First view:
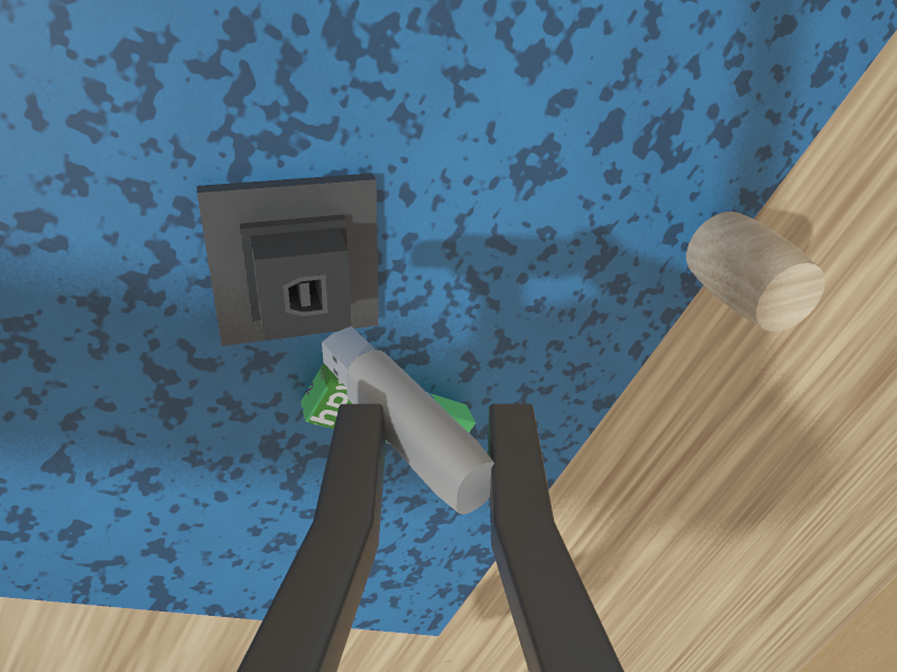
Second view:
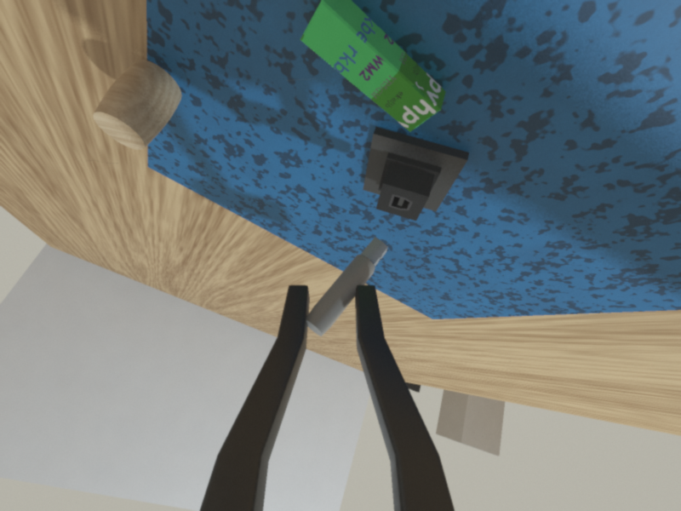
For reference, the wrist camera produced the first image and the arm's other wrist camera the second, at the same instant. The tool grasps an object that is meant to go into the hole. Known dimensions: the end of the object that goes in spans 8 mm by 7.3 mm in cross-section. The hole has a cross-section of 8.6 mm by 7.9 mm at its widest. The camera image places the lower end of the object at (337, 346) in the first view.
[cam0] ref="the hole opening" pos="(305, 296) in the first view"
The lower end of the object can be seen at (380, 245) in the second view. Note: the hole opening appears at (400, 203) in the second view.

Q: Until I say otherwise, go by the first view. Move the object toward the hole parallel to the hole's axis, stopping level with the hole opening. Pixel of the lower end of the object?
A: (319, 291)

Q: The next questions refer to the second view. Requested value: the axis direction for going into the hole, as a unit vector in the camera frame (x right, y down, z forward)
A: [0.31, -0.87, 0.38]

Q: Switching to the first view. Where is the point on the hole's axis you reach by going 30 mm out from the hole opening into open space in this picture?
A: (326, 366)

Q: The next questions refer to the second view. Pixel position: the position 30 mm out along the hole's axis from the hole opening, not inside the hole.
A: (384, 257)

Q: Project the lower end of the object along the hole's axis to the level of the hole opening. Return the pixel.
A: (393, 202)

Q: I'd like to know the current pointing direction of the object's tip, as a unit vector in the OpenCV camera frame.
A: [0.60, -0.70, 0.38]

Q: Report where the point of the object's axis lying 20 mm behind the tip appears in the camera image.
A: (355, 276)

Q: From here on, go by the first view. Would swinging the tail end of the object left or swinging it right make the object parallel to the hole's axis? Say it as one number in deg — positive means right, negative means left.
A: -18

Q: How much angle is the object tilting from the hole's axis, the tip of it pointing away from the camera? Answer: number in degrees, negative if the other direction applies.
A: -7

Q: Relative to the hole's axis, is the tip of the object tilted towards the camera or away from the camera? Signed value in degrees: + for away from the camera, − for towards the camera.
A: -7

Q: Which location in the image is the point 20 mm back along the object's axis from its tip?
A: (387, 397)

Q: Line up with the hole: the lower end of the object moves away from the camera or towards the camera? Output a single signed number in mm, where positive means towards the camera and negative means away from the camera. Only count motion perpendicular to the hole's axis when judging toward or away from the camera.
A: -0.3

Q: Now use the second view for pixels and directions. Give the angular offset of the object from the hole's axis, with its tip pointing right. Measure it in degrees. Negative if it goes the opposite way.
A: 19

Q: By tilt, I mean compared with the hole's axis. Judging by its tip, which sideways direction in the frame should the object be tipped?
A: Left
